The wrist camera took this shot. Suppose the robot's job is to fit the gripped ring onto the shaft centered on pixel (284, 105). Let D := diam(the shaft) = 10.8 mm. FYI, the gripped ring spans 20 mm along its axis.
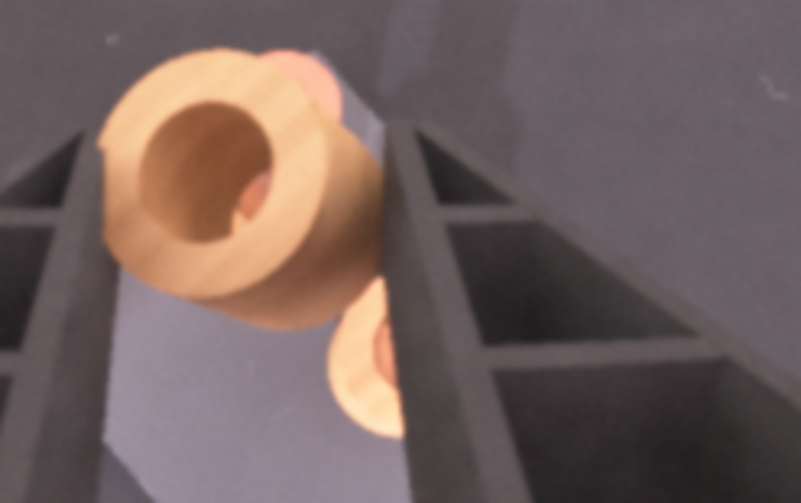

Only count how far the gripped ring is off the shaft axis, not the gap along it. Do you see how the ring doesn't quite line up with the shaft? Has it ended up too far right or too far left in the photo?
It's ended up too far right.
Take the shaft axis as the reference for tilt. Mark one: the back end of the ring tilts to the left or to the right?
left
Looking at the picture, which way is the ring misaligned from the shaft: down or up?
Down
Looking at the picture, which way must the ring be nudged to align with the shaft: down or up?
Up
